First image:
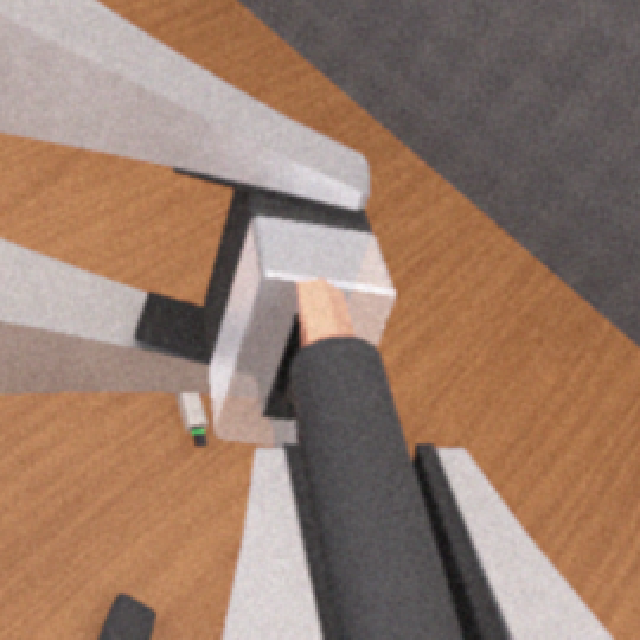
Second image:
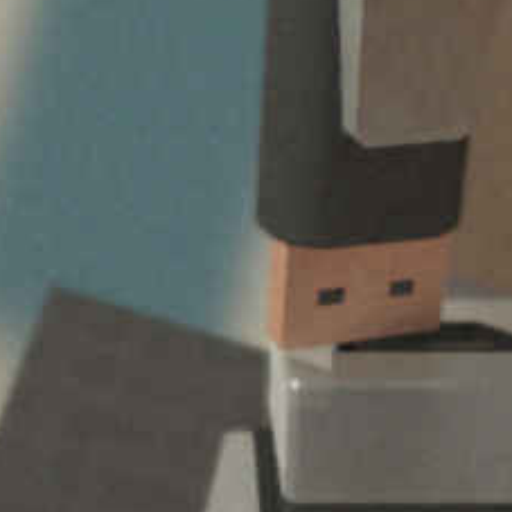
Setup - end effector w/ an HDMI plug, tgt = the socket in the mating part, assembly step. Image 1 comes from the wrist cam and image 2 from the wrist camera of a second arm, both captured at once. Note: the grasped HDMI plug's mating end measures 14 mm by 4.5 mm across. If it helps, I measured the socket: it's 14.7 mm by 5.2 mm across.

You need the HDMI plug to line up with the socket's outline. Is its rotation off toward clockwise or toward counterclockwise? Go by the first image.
It's off toward counterclockwise.
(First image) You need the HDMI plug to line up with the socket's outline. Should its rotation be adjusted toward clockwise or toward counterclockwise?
It should be adjusted toward clockwise.
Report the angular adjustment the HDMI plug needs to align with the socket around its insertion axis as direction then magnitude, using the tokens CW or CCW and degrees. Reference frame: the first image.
CW 18
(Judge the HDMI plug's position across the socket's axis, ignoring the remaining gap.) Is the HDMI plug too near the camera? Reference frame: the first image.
Yes
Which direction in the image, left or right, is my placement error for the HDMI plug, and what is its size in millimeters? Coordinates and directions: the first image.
Right, 3.0 mm
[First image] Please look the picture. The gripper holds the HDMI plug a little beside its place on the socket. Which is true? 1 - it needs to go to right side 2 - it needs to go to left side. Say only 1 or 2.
2
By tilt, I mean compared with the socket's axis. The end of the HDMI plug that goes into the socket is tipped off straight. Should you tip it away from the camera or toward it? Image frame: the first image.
away
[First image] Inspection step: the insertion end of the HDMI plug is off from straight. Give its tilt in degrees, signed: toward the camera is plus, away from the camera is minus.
2°
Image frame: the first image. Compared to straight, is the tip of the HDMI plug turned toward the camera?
Yes
